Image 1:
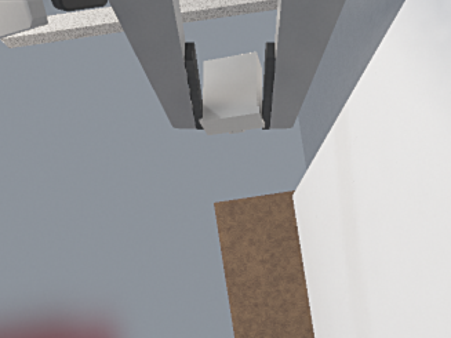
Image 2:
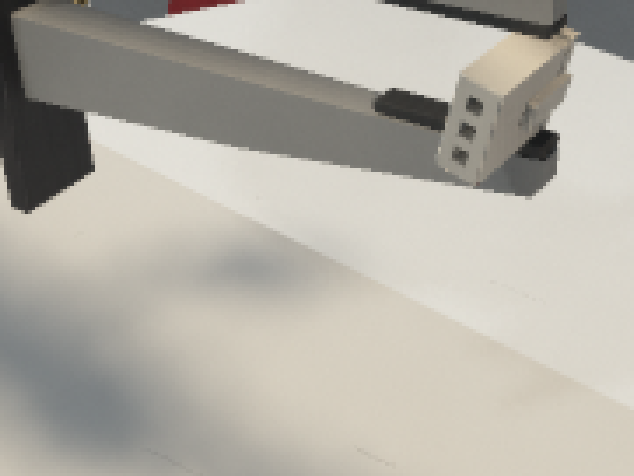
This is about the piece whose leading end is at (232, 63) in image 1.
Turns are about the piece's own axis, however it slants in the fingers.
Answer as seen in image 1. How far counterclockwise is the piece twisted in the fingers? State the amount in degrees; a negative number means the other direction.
14
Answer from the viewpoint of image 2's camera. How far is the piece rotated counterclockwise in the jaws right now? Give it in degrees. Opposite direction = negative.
-14
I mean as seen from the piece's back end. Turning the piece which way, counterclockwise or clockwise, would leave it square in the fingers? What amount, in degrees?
14° clockwise
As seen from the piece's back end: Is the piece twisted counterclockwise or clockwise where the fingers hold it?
counterclockwise
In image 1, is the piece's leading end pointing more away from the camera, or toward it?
away
